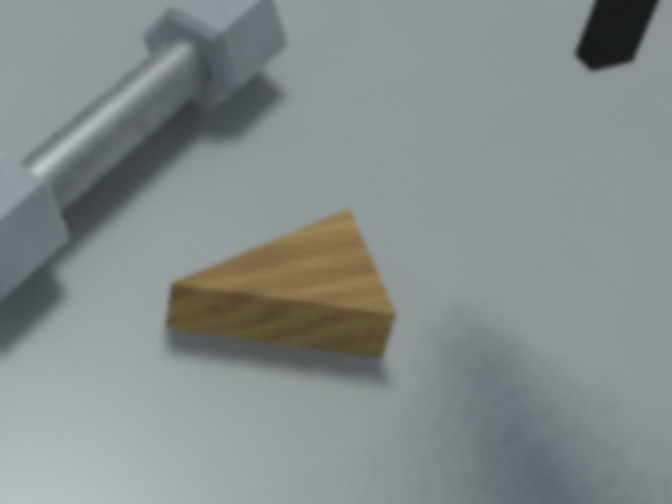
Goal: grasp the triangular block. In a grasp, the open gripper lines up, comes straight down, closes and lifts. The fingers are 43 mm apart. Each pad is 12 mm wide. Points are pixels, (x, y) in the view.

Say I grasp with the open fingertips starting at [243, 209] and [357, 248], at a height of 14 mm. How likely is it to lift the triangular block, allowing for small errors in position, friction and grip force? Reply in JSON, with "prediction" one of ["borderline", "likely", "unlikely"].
{"prediction": "borderline"}
